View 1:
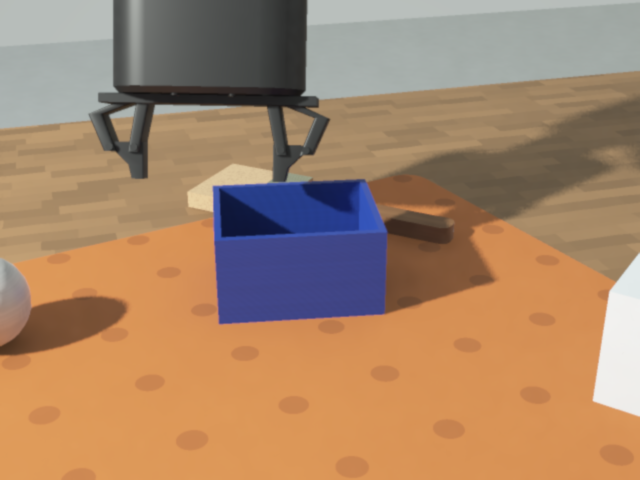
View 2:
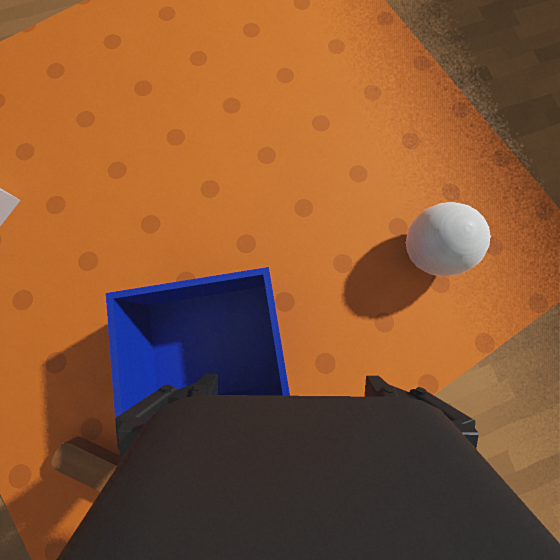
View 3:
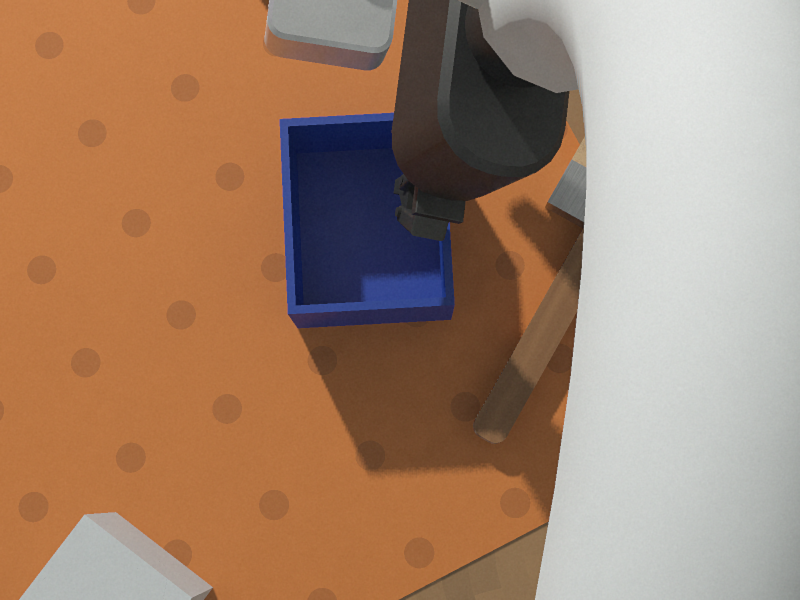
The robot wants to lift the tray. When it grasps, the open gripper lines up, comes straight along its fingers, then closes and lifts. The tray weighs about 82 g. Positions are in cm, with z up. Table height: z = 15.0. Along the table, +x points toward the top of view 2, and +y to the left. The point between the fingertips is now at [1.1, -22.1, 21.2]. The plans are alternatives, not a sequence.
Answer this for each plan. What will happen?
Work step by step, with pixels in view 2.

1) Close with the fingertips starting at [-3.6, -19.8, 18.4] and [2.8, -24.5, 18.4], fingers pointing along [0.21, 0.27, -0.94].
Open fingertips: [251, 456] and [326, 349]
Their height above the table: 3.4 cm
Way in: clear.
The fingers overlap it by 1.1 cm from their tips.
They meet a corner or a slope.
That's too steep for friction to hold.
Answer: It slips out as the fingers close.

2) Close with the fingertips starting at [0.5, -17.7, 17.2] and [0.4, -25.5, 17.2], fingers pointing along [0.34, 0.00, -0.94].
Open fingertips: [221, 382] and [339, 383]
Their height above the table: 2.2 cm
Way in: a finger hits the tray at [196, 422].
Answer: A finger hits the tray on the way in.

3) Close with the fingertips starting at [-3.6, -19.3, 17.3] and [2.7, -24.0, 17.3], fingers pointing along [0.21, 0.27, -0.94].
Open fingertips: [244, 449] and [316, 348]
Their height above the table: 2.3 cm
Way in: clear.
The fingers overlap it by 2.2 cm from their tips.
They meet a corner or a slope.
That's too steep for friction to hold.
Answer: It slips out as the fingers close.
